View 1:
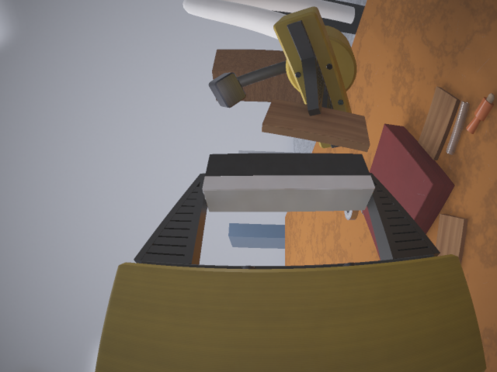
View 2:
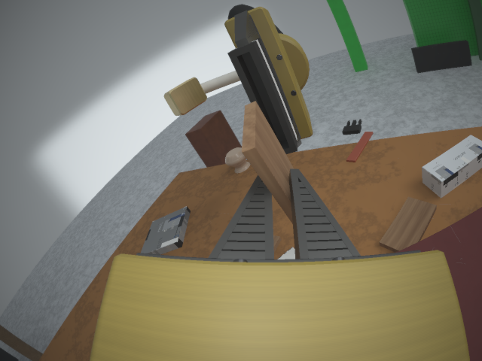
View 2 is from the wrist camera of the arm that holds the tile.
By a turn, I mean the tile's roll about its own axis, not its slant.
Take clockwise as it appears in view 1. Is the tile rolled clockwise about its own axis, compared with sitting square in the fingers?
Yes
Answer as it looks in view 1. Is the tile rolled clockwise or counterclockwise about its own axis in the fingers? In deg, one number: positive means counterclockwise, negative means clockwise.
-27
